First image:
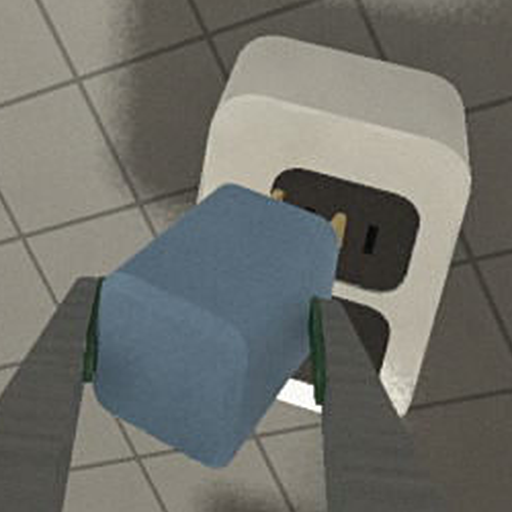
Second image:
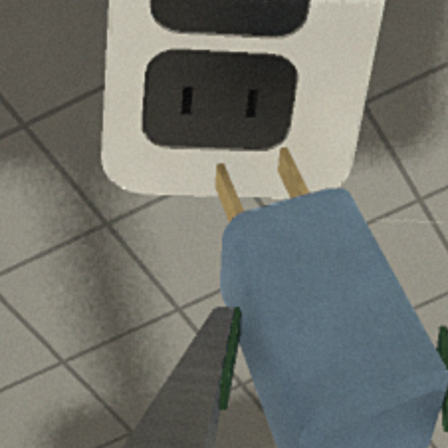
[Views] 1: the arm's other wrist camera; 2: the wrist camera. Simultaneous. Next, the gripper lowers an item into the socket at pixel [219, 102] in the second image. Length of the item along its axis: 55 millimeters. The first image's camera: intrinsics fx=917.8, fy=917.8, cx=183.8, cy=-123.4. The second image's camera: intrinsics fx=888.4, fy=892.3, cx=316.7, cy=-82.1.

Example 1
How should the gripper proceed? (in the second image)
Swing the item's tail end 16.4° to the left and 8.7° toward the viewer, pivoting on its tip. Turn it 4.6° clockwise, as seen from its tail end. Move the item 5.3 mm to the left and 8.6 mm toward the viewer. Then push it straight in.
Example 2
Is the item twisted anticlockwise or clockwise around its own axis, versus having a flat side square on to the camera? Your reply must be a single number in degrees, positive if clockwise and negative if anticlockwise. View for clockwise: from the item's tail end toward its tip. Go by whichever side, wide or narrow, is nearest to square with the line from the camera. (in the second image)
19.2
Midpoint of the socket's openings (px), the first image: [338, 231]
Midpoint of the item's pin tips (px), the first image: [309, 216]
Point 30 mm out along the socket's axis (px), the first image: [324, 340]
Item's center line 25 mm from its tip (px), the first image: [251, 276]
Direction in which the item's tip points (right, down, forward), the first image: [0.50, -0.08, 0.86]
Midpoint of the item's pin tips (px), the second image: [250, 165]
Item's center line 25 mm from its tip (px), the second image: [299, 274]
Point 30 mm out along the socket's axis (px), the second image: [222, 214]
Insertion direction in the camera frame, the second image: [-0.12, -0.43, 0.89]
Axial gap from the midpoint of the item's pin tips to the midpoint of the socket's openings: 8.9 mm
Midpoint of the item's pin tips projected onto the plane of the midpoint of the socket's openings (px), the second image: [248, 135]
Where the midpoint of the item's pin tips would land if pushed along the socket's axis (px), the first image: [314, 189]
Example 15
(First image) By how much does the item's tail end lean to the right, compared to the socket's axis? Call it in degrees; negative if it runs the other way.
-17.1
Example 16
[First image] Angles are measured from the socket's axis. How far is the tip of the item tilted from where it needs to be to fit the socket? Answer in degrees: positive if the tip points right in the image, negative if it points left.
+17.1°
